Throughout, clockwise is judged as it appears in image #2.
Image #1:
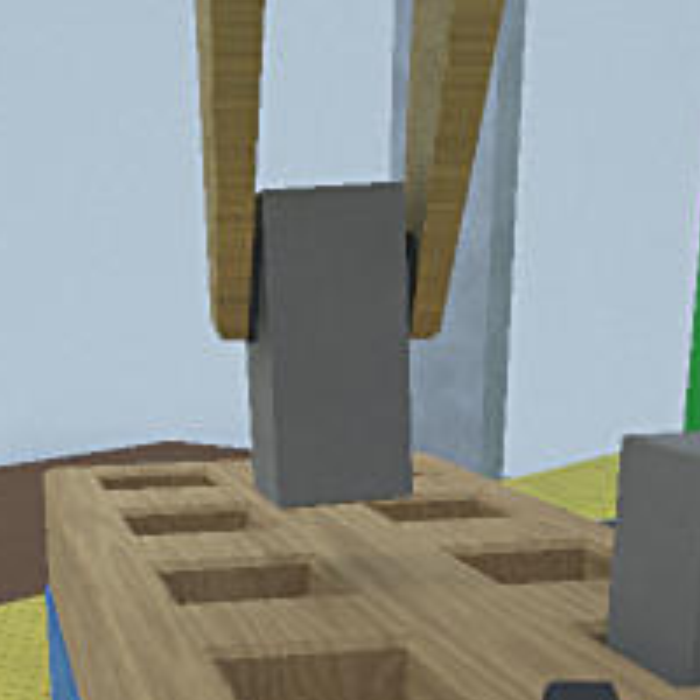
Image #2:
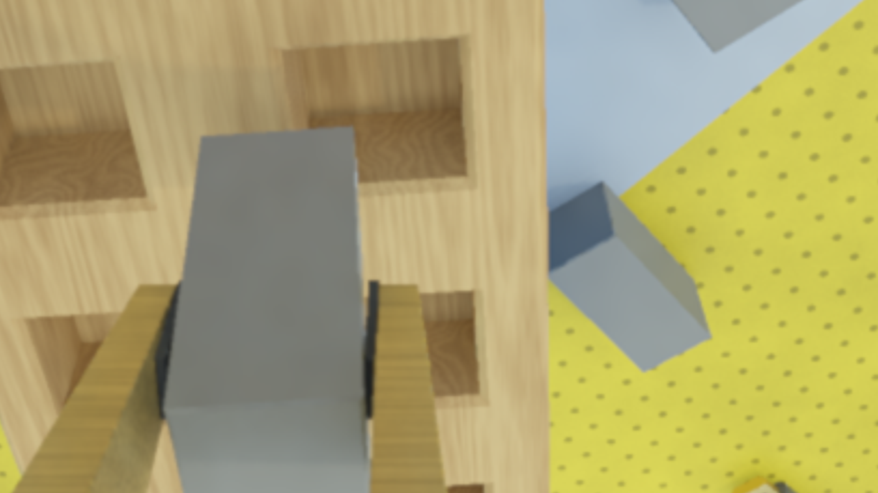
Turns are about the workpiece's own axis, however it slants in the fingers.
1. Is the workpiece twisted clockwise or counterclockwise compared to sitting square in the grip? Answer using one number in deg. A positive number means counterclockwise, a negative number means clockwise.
2

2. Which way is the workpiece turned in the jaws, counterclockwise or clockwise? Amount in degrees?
counterclockwise, 2 degrees

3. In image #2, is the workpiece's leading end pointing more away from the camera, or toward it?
away
